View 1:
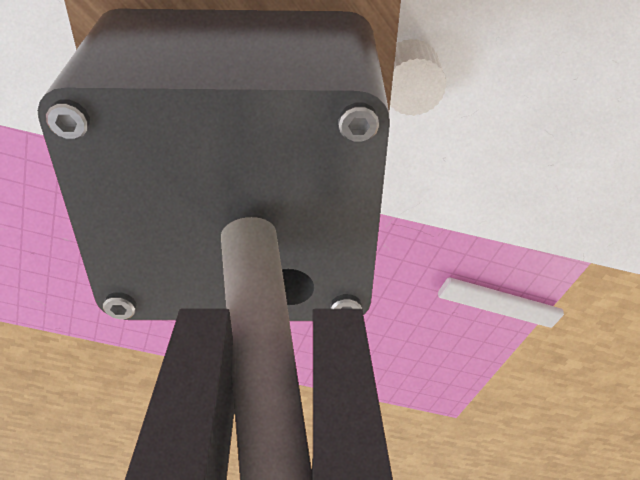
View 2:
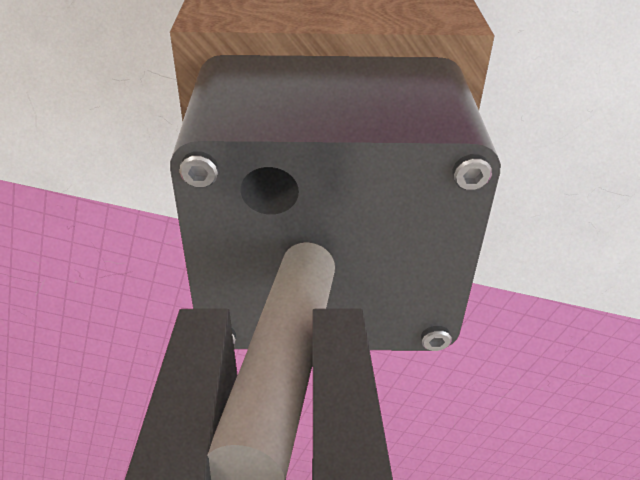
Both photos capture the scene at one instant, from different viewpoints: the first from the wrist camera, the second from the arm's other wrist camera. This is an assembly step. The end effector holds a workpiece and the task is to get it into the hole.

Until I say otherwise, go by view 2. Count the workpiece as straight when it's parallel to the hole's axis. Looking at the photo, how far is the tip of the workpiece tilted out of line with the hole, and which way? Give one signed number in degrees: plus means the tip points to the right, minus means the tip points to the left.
9°

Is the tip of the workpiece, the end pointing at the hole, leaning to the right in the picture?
Yes

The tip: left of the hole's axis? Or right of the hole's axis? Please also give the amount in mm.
8.2 mm right

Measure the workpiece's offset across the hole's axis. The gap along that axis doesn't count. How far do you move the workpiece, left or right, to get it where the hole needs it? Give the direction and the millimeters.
8.2 mm left

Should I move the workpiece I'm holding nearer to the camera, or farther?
I should move it nearer.

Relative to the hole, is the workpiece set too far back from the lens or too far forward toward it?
Too far back from the lens, 16.1 mm.

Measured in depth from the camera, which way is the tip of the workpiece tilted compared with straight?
Away from the camera

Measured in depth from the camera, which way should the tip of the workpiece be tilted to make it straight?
Toward the camera
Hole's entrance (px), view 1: [288, 287]
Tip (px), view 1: [248, 235]
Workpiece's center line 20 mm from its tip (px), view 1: [258, 324]
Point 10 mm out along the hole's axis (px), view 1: [287, 322]
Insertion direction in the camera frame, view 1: [0.00, -0.65, 0.76]
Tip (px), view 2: [308, 265]
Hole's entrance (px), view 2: [269, 191]
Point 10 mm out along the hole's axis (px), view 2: [266, 224]
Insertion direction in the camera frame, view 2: [0.00, -0.65, 0.76]
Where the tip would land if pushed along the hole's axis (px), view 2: [308, 257]
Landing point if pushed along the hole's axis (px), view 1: [249, 227]

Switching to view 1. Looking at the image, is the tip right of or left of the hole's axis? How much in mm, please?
8.9 mm left

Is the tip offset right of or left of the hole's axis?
Left

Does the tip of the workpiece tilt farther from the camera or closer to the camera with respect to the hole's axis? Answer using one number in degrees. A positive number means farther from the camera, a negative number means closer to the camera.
-11

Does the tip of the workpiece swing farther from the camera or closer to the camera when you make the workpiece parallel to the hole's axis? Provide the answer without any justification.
Farther

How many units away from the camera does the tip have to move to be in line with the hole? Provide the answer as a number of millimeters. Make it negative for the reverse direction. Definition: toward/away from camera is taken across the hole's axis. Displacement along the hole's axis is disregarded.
15.7

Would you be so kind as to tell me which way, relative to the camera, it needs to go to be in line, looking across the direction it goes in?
Away from the camera
